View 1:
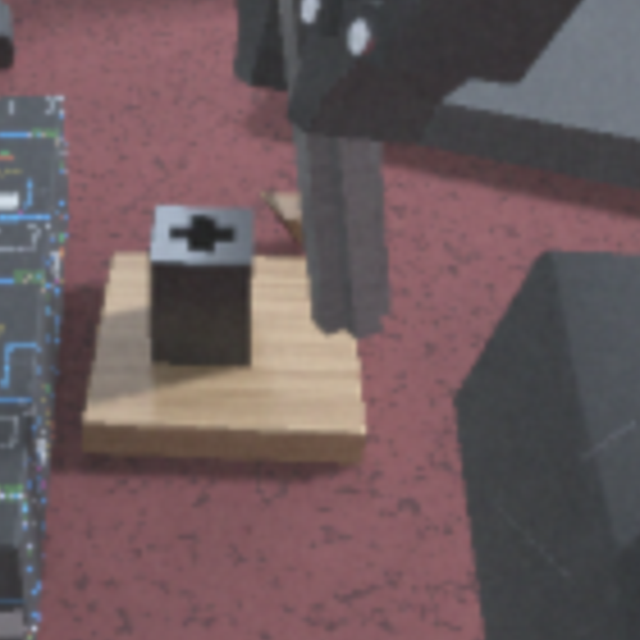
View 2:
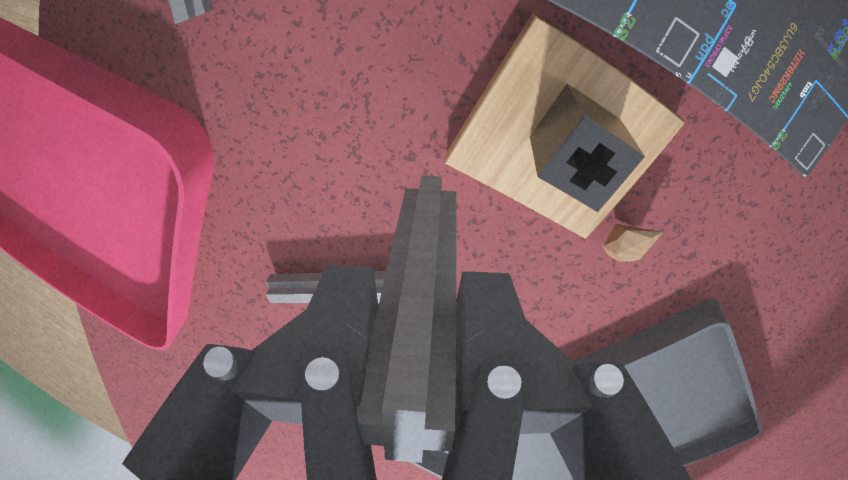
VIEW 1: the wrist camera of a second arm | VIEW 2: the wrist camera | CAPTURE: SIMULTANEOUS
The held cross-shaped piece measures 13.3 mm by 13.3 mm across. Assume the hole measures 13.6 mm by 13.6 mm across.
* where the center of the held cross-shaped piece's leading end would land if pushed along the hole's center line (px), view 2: (432, 189)
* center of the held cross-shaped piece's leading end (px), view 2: (430, 199)
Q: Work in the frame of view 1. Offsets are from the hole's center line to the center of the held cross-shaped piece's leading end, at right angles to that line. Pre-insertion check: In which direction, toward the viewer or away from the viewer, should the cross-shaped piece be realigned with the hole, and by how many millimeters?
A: Away from the viewer, 32.1 mm
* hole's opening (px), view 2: (592, 167)
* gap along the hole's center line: 4.7 mm
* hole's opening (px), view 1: (202, 233)
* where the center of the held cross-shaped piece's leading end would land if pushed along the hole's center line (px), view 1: (350, 337)
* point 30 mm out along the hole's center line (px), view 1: (201, 106)
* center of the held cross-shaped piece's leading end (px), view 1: (351, 317)
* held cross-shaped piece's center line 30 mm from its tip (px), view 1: (339, 175)
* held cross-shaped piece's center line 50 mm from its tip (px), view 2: (415, 332)
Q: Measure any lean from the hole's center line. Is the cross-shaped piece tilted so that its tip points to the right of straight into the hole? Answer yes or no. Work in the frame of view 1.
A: yes
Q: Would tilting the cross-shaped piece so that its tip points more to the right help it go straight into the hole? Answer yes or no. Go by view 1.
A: no
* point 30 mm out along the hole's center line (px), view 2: (619, 236)
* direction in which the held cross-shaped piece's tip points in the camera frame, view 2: [0.06, -0.53, 0.85]
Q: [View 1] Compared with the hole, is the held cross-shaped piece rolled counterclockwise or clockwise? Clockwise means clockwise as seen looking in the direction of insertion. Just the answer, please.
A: counterclockwise
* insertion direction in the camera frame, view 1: [0.03, 0.87, 0.50]
